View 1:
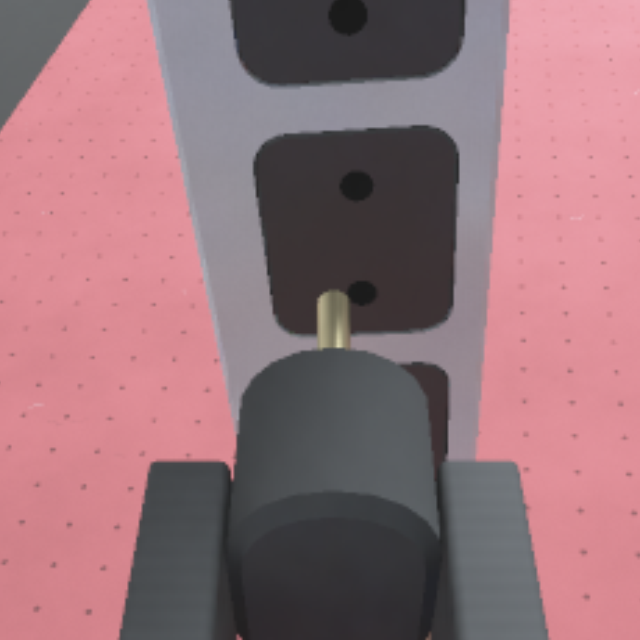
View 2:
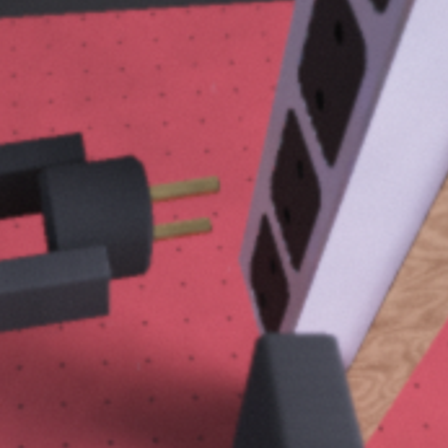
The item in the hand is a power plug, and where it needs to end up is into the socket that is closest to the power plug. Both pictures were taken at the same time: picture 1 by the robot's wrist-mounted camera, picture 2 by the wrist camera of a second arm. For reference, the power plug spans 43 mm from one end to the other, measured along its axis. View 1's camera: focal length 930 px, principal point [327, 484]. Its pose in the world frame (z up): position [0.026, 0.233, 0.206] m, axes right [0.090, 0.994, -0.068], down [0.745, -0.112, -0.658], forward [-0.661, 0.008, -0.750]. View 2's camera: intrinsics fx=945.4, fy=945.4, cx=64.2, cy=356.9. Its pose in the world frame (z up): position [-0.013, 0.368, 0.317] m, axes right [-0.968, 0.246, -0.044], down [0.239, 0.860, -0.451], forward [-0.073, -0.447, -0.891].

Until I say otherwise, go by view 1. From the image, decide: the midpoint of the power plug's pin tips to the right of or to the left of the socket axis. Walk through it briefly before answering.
Tip at [333, 354], socket at [359, 242]
Gap along the axis ≈ 18.3 mm
Pushed straight in, it lands at [333, 277]
Its miss has a component of 26.2 px to the left
Scale that way ≈ 6.48 px/mm
Offset = 26.2 / 6.48 = 4.0 mm
=> Left

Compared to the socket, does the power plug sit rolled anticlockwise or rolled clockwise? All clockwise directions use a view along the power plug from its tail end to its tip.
Clockwise

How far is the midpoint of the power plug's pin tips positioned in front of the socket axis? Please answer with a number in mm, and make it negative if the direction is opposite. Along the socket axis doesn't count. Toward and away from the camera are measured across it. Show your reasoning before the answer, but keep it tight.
View 1: tip at [333, 354], socket at [359, 242]
View 2: tip at [214, 205], socket at [293, 193]
Let g be the gap along the axis, d the offset away from view 1's camera, and s the offset to the right in view 1
s ≈ -4.0 mm
In view 1 it looks 15.5 mm out along the axis: 0.56 g + 0.83 d + 0.02 s = 15.5
In view 2 it looks 19.7 mm out along the axis: 0.96 g + 0.24 d - 0.15 s = 19.7
Solving: g = 18.3 mm, d = 6.4 mm
=> -6.4
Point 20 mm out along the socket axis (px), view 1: [362, 326]
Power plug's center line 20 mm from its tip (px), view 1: [333, 456]
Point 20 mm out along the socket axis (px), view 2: [213, 205]
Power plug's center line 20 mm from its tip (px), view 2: [136, 217]
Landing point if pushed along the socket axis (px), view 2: [284, 194]
